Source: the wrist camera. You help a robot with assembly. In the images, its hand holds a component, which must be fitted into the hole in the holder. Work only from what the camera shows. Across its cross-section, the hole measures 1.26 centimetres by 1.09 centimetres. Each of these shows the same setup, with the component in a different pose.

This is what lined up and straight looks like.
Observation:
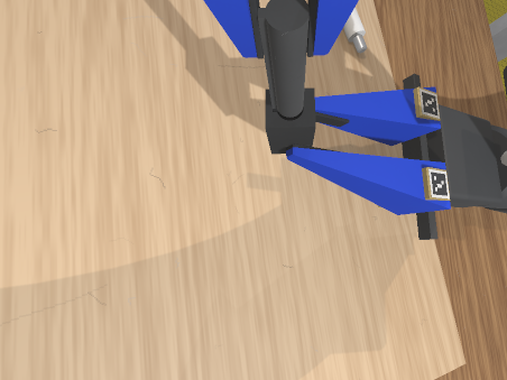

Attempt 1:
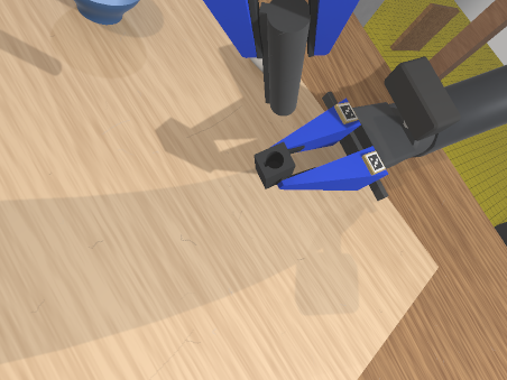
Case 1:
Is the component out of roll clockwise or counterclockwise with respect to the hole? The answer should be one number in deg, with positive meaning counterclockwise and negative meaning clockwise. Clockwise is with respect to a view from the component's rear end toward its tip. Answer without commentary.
-38
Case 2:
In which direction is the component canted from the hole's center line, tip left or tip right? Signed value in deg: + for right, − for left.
2
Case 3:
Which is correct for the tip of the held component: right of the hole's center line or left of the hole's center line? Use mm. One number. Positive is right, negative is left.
0.3

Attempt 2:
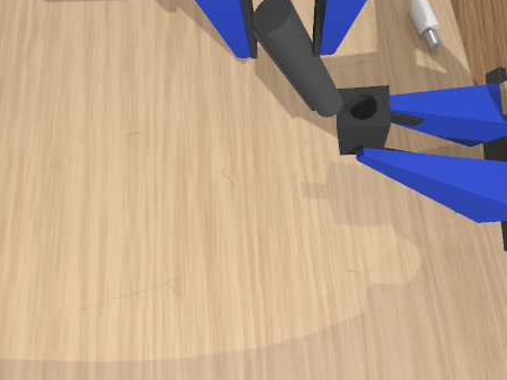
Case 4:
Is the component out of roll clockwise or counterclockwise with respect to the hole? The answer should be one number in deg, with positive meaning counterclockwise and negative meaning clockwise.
3
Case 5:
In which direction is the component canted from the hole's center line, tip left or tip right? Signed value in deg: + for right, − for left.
12
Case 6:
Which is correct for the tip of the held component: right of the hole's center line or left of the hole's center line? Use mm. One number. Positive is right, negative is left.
-12.7

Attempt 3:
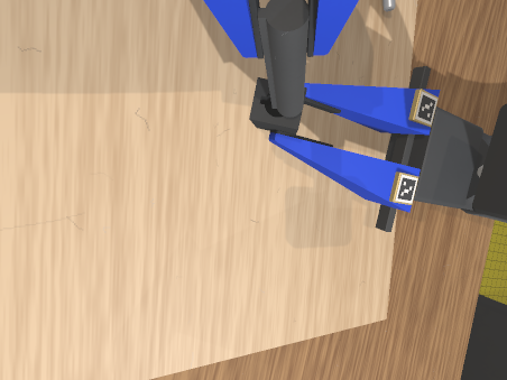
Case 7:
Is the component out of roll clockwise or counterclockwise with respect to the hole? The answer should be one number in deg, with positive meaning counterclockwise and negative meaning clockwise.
13
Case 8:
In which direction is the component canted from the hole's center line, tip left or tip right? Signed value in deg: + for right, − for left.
2
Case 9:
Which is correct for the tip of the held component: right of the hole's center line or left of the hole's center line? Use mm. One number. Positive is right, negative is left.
4.7

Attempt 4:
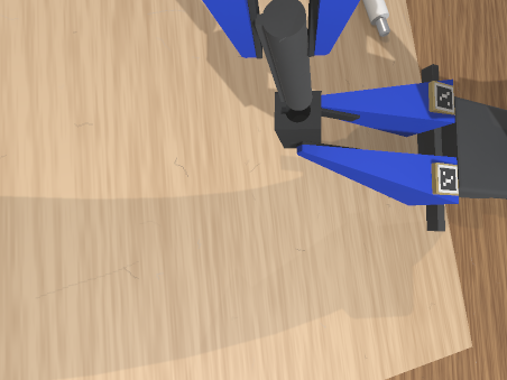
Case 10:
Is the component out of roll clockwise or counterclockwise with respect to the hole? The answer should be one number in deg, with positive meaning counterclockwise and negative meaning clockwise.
2
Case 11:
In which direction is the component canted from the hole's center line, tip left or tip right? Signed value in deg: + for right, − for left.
0
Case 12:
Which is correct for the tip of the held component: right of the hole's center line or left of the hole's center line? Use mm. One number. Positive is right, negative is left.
1.4
